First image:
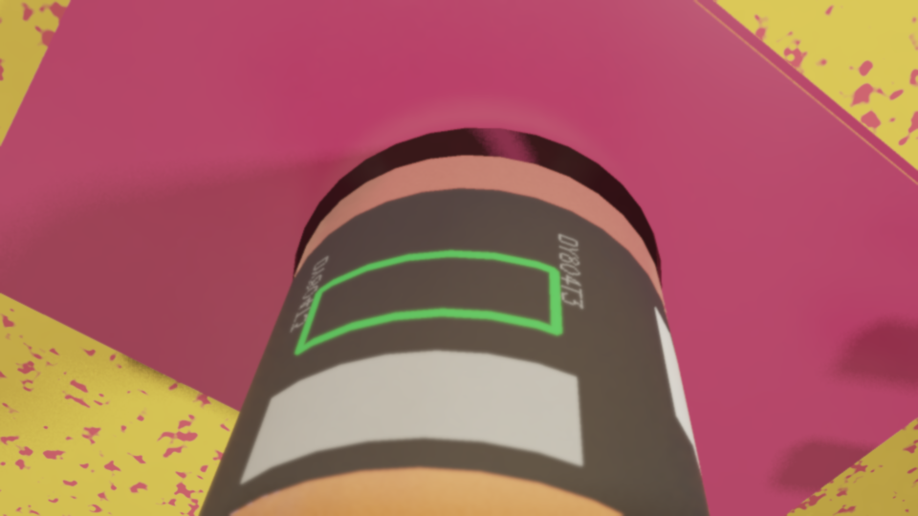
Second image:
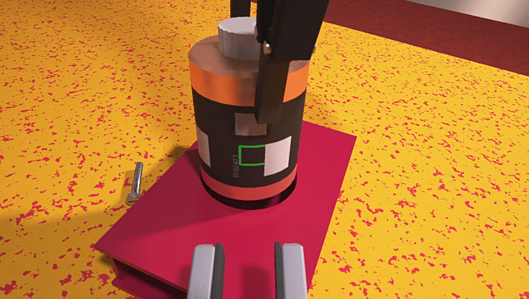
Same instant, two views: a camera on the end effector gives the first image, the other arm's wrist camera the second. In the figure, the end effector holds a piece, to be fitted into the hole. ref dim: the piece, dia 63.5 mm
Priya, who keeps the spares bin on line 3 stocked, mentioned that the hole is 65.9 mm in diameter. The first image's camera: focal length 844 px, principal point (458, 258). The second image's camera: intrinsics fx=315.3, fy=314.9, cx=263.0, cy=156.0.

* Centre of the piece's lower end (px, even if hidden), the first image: (477, 311)
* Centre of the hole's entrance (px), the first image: (477, 297)
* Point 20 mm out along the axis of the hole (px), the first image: (479, 369)
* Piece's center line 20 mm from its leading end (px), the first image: (470, 389)
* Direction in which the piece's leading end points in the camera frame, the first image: [0.07, -0.56, 0.83]
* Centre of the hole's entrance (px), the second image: (249, 172)
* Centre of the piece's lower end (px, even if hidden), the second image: (248, 168)
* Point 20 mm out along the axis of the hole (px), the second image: (251, 149)
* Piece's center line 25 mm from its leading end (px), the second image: (248, 138)
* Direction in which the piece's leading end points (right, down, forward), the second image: [-0.04, 0.79, 0.61]
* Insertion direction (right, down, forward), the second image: [-0.09, 0.75, 0.65]
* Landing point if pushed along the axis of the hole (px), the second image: (248, 172)
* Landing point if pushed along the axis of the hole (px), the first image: (476, 300)
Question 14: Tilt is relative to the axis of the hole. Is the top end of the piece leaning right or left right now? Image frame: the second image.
Left
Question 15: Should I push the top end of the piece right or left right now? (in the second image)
Right
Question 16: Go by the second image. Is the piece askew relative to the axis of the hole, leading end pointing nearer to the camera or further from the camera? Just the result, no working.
Nearer
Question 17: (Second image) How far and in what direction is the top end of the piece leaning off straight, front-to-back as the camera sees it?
3° away from the camera
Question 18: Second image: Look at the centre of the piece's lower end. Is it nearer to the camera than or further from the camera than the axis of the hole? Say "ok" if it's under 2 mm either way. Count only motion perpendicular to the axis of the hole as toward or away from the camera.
ok
